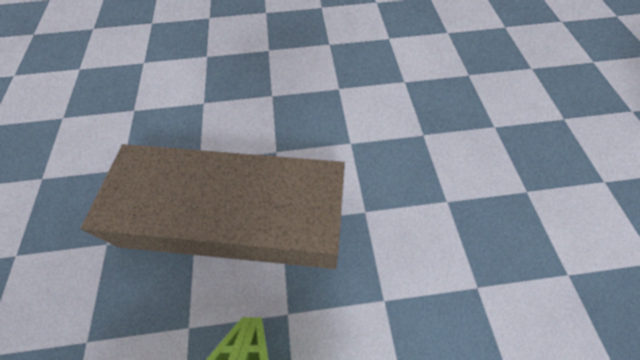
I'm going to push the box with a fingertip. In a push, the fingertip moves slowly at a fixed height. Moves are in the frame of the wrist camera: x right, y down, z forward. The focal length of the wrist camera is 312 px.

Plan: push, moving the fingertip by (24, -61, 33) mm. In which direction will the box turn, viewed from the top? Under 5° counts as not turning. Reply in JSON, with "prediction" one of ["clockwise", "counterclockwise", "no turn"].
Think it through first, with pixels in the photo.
The push goes from (252, 326) to (313, 180).
In the photo, it goes mostly up.
The center of mass is at (227, 205). Projected to the push's height, it's at (230, 209).
The push's line passes right of the center of mass.
Pushing up, right of the center of mass, turns it counterclockwise.
Answer: {"prediction": "counterclockwise"}
